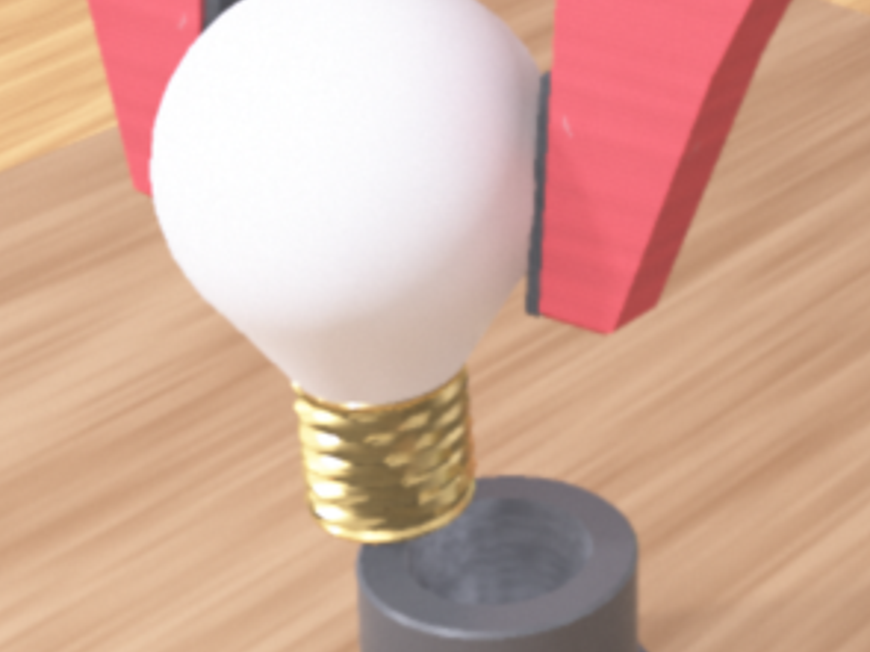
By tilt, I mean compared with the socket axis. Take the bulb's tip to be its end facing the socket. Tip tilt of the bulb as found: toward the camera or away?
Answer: As found, the tip is tilted 2° away from the camera.

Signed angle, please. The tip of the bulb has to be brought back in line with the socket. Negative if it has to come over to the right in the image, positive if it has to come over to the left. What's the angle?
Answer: 2°

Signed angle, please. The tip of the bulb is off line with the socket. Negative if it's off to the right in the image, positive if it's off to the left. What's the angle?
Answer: -2°

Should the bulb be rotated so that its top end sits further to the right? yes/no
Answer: yes

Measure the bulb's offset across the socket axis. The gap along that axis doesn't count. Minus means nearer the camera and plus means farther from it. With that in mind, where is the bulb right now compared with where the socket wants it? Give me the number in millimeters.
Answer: +5.2 mm

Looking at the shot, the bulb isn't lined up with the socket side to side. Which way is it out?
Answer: Left

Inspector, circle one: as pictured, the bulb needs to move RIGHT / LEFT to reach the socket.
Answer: Right

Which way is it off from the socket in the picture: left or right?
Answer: Left
